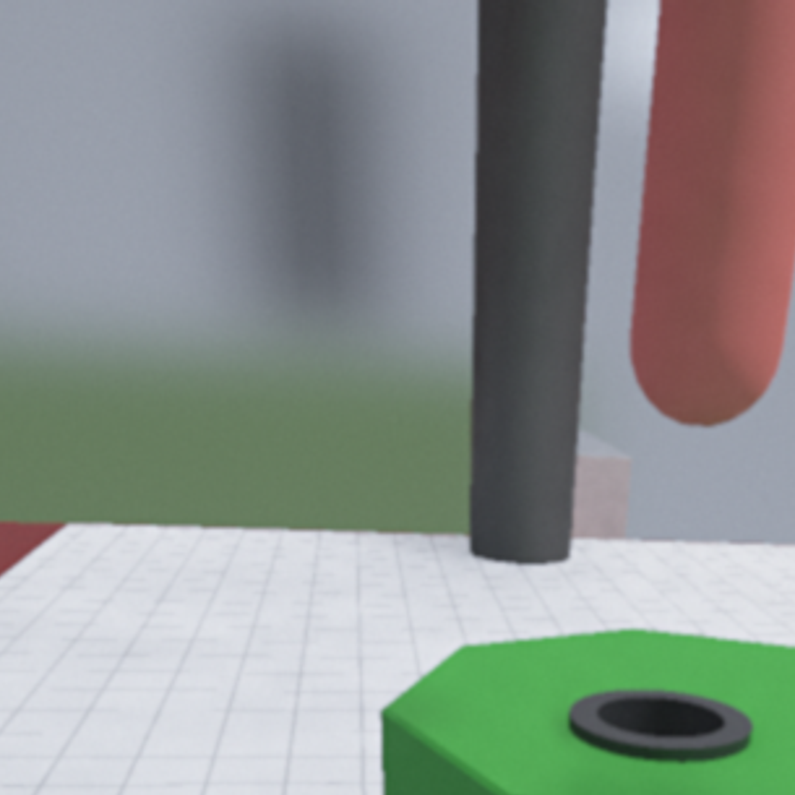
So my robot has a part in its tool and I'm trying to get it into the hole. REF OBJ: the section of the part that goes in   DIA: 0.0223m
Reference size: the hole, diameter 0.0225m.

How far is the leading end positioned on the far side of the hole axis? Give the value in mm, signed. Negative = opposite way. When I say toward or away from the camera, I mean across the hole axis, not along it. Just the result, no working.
-5
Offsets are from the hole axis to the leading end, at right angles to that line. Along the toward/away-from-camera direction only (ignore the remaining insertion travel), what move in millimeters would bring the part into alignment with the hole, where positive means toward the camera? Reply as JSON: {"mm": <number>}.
{"mm": -5}
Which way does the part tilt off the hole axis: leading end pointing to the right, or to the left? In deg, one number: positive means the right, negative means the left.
0
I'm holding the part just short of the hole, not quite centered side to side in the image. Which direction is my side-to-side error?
Rightward.
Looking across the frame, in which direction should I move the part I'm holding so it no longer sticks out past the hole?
To the left.
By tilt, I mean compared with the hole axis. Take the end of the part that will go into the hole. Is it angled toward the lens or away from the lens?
Toward the lens
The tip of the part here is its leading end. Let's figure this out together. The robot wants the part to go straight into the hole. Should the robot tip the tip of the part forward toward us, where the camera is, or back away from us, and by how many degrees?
Back away from us, 3 degrees.
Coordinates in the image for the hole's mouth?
[660, 716]
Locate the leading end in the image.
[696, 425]
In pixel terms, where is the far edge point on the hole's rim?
[662, 697]
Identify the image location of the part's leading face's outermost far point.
[696, 425]
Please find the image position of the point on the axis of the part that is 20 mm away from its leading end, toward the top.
[714, 270]
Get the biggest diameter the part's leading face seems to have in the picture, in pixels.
29
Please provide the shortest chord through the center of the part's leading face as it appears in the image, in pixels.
1
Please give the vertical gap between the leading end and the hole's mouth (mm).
46
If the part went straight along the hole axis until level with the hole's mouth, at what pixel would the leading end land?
[664, 725]
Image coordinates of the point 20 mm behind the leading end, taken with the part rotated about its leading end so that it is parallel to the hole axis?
[713, 269]
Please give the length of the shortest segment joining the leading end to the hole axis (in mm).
5
